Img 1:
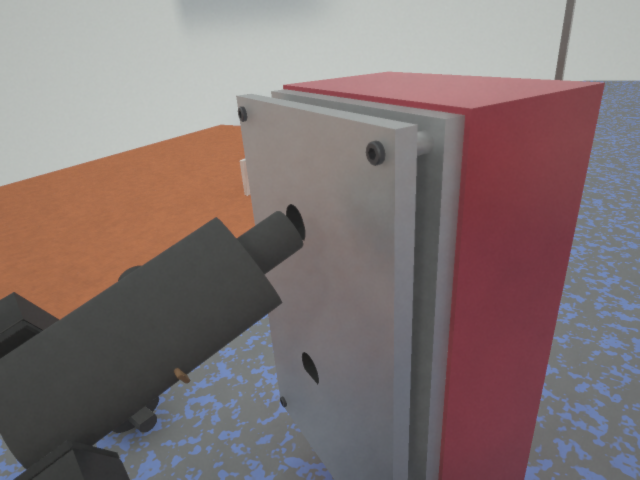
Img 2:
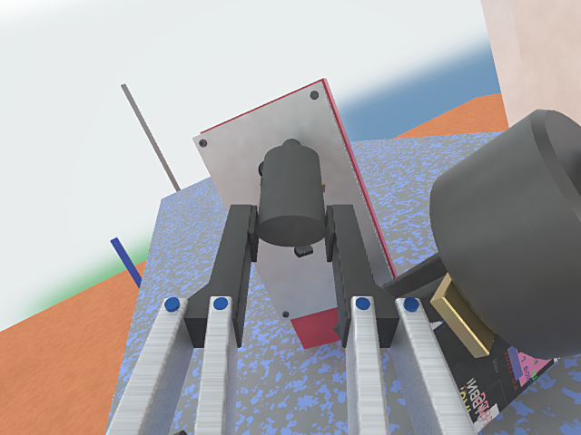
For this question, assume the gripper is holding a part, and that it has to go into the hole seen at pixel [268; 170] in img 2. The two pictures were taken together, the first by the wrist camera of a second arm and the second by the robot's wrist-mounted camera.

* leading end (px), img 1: (290, 228)
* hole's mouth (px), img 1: (295, 224)
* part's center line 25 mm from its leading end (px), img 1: (206, 287)
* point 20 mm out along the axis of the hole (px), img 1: (235, 241)
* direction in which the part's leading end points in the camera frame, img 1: [0.78, -0.57, 0.25]
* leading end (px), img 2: (291, 147)
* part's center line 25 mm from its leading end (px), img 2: (291, 171)
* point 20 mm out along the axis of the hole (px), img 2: (261, 178)
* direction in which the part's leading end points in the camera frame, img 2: [0.00, -0.65, 0.76]
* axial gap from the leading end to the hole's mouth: 11.7 mm
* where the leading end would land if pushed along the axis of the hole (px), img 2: (294, 143)
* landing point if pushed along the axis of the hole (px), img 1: (329, 217)
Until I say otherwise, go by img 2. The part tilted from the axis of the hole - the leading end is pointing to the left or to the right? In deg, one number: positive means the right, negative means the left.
-7
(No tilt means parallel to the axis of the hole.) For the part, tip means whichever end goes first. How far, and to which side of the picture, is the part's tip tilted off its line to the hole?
7° to the left
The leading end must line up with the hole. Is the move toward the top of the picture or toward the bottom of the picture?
down
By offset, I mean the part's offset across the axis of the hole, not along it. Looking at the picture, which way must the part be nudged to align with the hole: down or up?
Down
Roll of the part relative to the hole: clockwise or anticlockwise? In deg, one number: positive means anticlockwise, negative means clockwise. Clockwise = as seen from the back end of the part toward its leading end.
-24
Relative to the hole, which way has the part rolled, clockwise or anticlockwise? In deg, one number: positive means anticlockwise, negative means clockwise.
-24
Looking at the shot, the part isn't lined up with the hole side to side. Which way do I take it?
Left
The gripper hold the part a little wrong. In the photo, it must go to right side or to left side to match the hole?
Left side
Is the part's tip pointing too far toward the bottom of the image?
No
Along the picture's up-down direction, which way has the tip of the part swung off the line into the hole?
Upward
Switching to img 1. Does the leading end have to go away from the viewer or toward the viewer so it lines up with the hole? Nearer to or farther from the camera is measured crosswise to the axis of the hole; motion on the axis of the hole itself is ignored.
away
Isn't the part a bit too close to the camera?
Yes
